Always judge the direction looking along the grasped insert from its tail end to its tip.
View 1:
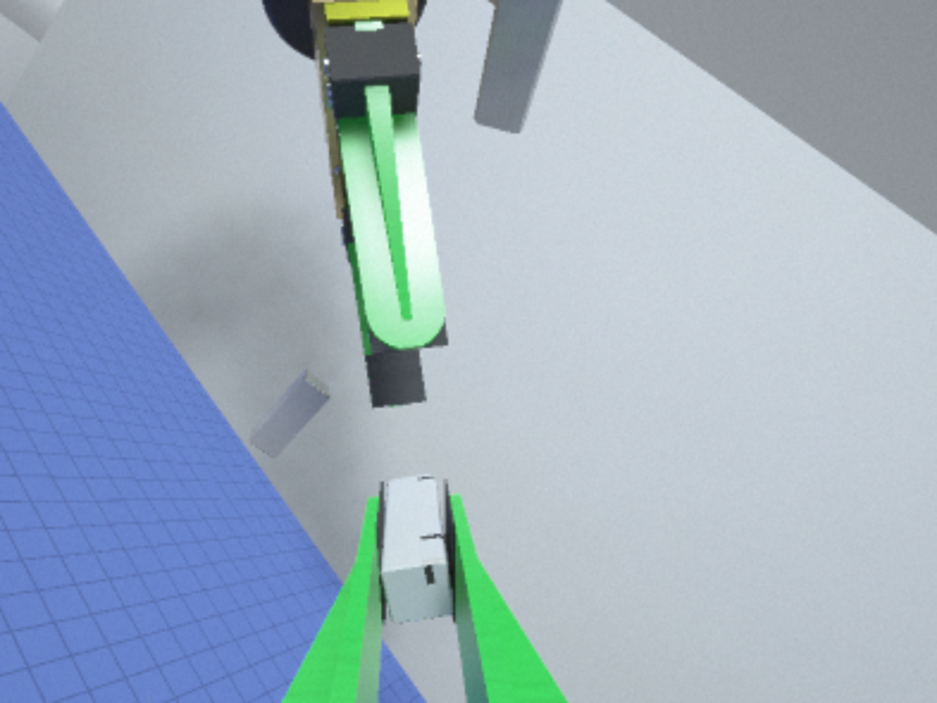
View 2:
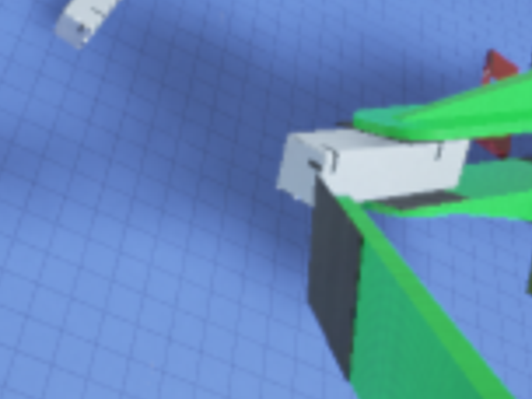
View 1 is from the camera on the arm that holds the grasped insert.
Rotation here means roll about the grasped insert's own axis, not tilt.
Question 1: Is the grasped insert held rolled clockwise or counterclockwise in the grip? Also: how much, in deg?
Counterclockwise, 8°
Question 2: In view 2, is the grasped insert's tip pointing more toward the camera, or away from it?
Toward
